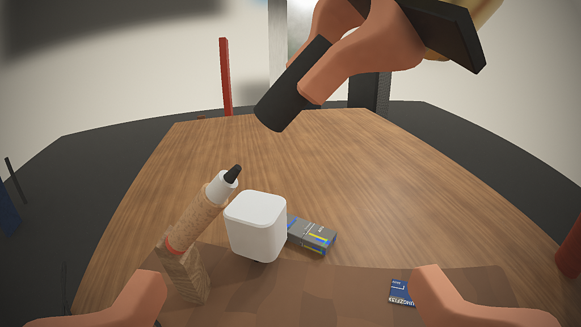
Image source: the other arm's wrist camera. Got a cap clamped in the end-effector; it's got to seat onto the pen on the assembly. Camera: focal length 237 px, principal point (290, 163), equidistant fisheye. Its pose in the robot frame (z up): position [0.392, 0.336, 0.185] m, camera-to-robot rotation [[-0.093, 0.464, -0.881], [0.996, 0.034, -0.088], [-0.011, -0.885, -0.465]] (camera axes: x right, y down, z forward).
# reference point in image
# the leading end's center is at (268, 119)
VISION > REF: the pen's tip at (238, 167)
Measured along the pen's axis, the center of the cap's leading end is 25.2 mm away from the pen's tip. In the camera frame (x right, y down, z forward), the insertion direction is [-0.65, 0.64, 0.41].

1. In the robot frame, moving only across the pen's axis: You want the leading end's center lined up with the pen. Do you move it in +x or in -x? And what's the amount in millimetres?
8.7 mm +x
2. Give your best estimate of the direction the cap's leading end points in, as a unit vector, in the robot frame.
[0.00, -0.66, -0.75]
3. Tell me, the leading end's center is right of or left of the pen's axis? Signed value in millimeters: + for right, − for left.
-4.0
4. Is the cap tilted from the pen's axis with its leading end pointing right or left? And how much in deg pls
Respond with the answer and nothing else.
0 deg
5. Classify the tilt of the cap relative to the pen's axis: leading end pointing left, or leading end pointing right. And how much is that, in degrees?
0 deg
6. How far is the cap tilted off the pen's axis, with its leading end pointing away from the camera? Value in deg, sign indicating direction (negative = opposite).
0
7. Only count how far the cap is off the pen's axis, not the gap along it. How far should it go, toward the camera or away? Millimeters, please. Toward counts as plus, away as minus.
+8.4 mm
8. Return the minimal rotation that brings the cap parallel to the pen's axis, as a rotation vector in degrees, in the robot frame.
[0, 0, 0]
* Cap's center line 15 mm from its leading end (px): (288, 96)
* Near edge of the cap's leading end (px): (263, 124)
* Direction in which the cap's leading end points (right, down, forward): [-0.65, 0.64, 0.41]
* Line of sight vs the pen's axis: 57 deg
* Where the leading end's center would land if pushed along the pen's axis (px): (238, 155)
